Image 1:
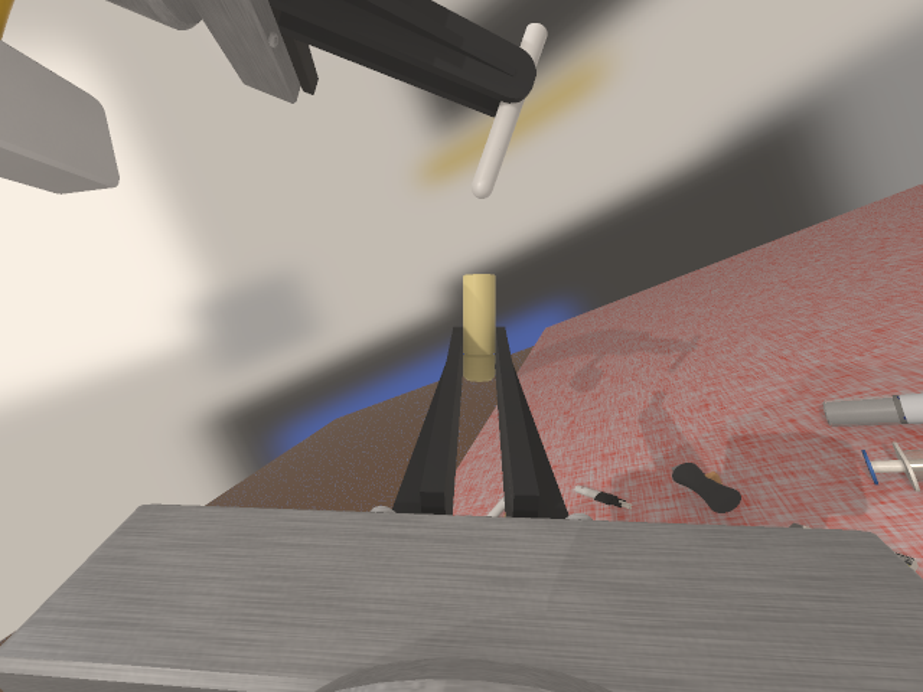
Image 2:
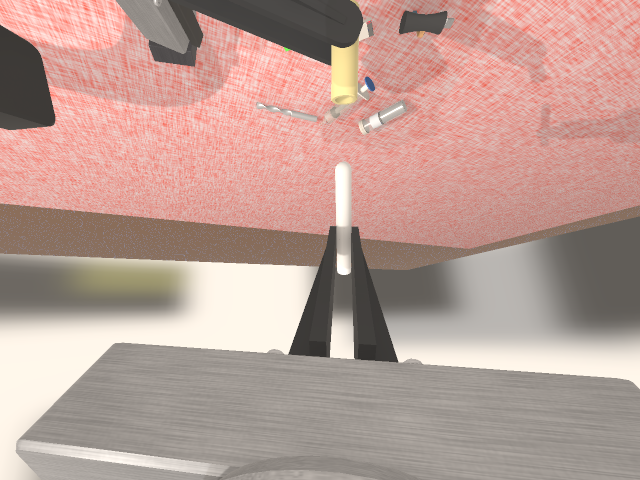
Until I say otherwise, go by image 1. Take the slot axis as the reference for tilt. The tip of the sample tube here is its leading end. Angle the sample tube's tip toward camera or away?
away
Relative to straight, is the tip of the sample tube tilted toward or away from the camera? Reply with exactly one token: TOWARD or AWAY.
TOWARD
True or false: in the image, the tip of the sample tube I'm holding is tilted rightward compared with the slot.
False
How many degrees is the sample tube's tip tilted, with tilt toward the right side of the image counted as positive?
-19°
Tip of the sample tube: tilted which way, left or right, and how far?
19° to the left
